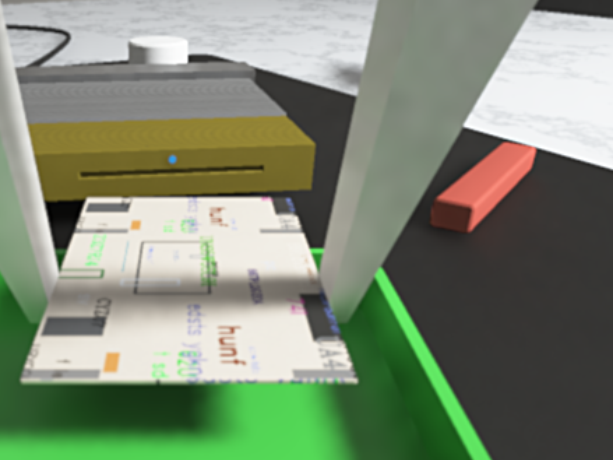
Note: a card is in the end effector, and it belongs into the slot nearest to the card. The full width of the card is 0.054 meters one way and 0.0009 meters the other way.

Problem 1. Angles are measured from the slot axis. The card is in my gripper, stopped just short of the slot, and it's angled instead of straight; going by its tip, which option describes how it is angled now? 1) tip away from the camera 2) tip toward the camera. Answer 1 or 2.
1
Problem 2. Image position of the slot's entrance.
(172, 172)
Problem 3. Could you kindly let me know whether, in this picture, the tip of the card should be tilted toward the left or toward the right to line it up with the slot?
The tip should be tilted toward the left.
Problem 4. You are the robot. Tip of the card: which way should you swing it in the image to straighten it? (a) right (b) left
b
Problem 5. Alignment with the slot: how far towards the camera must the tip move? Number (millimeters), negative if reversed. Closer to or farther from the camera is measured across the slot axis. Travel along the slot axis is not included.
1
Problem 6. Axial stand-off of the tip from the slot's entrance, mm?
24 mm
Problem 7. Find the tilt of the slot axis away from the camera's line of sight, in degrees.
18°
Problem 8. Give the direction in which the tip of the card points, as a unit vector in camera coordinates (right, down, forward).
[0.00, -0.54, 0.84]
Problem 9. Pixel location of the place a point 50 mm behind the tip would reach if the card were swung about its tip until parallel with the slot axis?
(219, 281)
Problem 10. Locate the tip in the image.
(188, 198)
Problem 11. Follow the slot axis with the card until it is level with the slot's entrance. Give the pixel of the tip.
(178, 171)
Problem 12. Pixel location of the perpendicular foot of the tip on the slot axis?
(182, 199)
